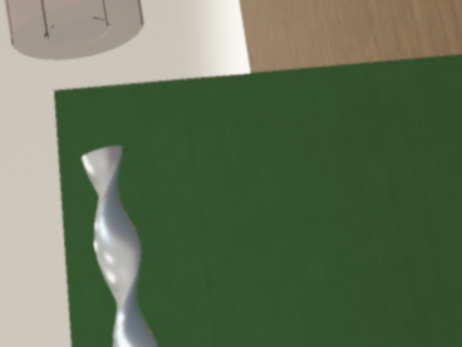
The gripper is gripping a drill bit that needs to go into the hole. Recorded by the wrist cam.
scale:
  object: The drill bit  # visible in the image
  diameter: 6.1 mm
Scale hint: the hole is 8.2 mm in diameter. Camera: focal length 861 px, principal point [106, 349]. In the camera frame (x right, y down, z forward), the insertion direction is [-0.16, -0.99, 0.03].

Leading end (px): [101, 152]
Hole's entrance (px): [77, 33]
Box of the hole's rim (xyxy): [46, 19, 108, 46]
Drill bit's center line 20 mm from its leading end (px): [125, 292]
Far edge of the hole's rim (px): [79, 45]
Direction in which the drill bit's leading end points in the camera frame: [-0.16, -0.97, 0.19]
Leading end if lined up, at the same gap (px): [95, 143]
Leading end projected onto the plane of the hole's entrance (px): [85, 47]
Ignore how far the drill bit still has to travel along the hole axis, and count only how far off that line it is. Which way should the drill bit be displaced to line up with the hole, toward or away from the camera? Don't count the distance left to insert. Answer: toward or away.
toward
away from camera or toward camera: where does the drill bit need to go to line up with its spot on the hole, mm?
toward camera, 5.1 mm
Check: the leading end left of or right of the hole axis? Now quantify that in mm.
Right, 0.7 mm
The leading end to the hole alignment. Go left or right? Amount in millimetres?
Left, 0.7 mm
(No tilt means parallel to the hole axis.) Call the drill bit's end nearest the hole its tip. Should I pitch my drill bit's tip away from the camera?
No.
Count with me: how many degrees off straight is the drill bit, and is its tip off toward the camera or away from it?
9 degrees, away from the camera.
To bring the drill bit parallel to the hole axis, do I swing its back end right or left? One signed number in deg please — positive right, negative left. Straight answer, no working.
-1
